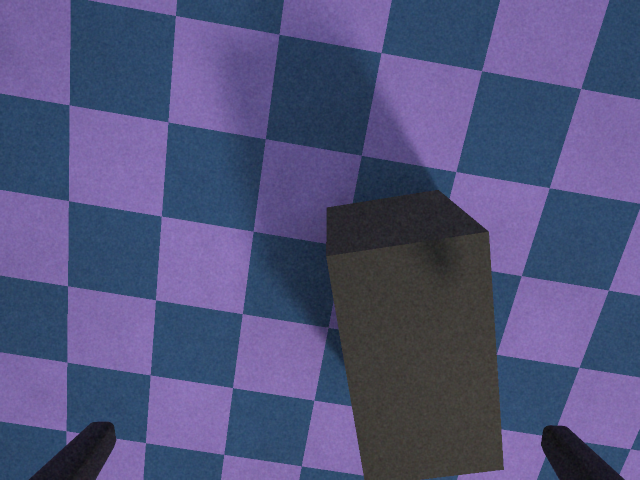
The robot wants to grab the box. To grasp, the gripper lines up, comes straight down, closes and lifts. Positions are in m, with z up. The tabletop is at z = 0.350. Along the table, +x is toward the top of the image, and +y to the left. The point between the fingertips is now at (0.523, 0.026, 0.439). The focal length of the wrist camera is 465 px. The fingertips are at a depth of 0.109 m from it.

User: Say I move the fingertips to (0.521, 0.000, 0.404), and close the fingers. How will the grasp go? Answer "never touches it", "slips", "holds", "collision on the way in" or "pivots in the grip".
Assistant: holds

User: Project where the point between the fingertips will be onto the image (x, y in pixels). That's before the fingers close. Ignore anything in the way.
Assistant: (411, 361)

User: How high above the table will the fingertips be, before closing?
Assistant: 0.054 m

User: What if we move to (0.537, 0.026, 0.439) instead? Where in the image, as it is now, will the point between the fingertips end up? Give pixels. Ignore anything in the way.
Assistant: (327, 381)
